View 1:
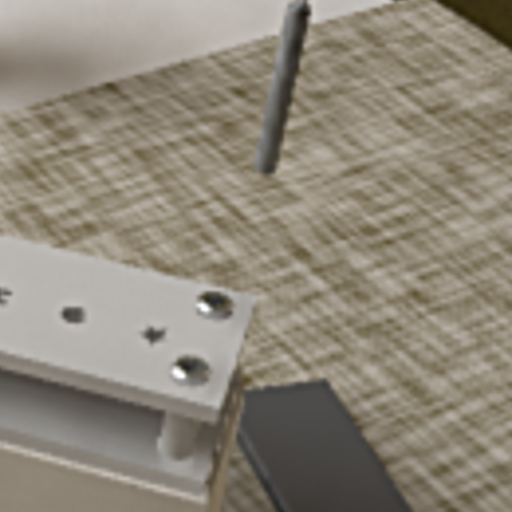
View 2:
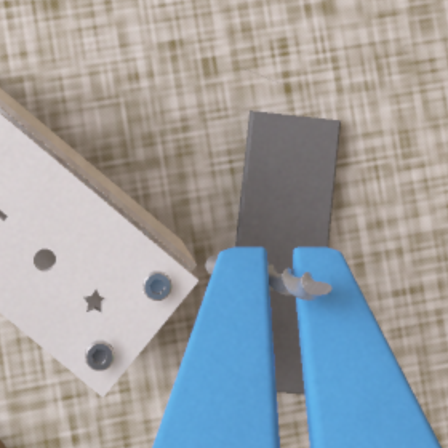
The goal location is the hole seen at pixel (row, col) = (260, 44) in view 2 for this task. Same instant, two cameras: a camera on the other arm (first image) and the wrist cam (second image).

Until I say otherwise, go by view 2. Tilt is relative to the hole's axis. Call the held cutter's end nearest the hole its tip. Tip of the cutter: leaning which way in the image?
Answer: Left

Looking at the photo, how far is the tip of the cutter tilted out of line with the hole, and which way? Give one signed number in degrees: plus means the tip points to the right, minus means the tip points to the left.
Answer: -5°

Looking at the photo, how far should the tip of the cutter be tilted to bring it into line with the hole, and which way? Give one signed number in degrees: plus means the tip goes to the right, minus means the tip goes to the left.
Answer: 5°

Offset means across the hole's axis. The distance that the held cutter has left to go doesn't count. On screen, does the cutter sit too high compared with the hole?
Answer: Yes

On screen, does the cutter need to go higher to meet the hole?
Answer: No

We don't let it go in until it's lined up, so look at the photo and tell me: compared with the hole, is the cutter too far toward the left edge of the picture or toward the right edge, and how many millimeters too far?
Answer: Toward the right edge, 29 mm

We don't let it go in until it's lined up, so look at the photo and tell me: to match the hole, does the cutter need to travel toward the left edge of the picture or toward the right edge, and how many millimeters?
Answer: Toward the left edge, 29 mm

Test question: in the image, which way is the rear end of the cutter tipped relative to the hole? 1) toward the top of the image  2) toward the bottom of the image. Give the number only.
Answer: 1

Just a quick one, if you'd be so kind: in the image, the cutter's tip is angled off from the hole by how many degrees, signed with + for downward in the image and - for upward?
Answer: +6°

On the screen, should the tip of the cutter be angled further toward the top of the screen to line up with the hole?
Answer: Yes
